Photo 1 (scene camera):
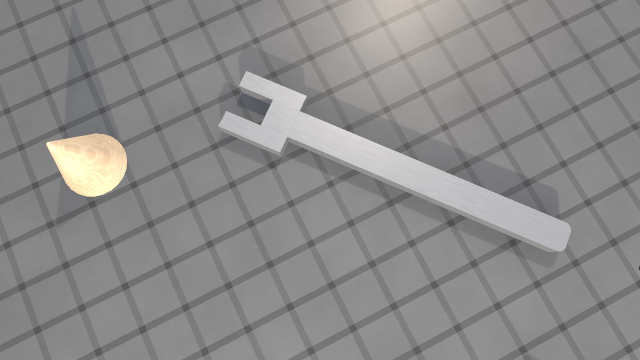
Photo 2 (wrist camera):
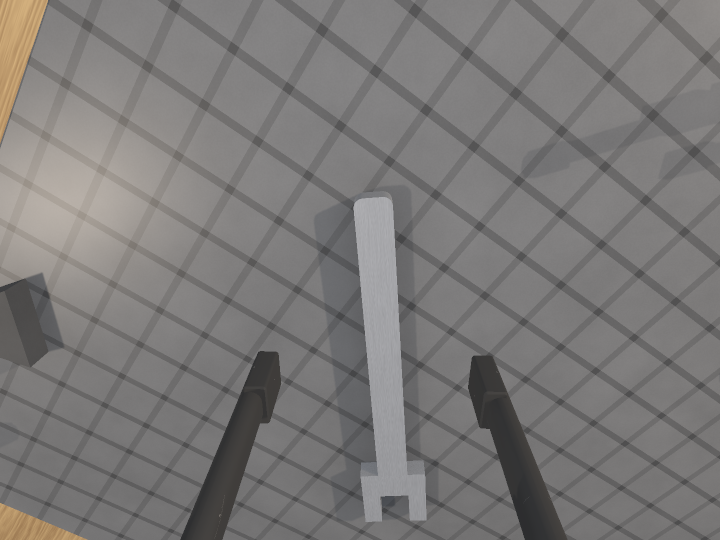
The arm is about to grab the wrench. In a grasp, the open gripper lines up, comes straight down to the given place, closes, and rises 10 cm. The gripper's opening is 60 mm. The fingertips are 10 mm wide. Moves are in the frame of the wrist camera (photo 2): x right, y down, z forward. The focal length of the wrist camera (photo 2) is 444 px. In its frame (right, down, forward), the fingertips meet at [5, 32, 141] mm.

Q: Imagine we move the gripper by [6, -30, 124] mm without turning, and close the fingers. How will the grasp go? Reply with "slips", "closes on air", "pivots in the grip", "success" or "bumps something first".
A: pivots in the grip

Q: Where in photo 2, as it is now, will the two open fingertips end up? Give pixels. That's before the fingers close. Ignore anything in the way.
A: [328, 271] and [428, 272]
